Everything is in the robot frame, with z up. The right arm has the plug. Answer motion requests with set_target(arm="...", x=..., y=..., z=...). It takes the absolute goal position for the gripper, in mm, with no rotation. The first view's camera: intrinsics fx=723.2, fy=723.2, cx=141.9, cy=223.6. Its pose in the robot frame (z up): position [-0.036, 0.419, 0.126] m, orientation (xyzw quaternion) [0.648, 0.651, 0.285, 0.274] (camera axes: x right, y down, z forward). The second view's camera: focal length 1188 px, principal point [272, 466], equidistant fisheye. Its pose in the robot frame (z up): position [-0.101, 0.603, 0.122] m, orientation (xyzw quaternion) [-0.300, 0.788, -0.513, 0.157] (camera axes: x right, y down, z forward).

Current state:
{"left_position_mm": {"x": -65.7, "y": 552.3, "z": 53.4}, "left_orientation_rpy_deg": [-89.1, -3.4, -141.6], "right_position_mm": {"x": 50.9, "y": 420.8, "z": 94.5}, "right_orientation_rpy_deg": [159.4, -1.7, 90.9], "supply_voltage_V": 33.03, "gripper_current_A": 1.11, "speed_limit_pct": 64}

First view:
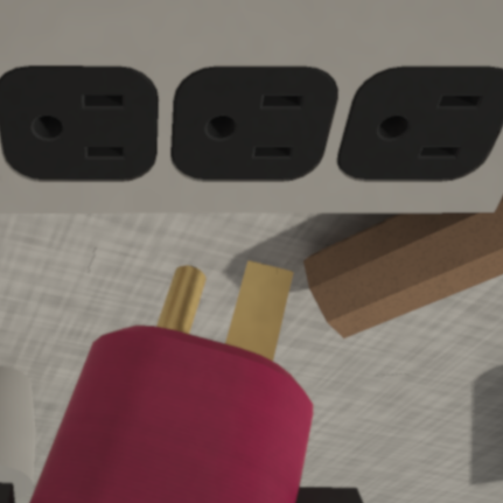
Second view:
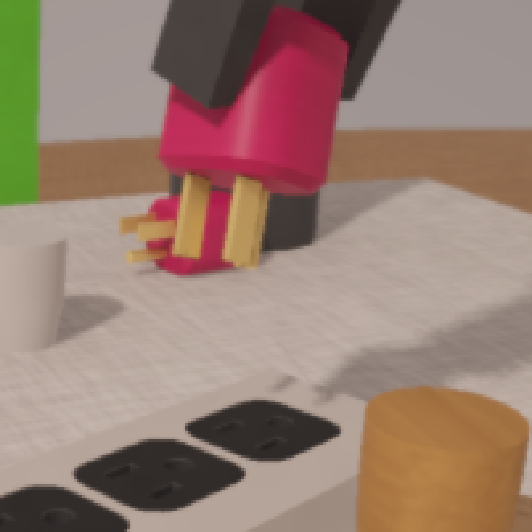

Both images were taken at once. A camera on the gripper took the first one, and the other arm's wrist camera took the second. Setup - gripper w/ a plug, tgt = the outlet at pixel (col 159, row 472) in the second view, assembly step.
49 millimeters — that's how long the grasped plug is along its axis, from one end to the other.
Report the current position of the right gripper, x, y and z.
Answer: {"x": 50.9, "y": 420.8, "z": 94.5}

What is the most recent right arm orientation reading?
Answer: [159.4, -1.7, 90.9]
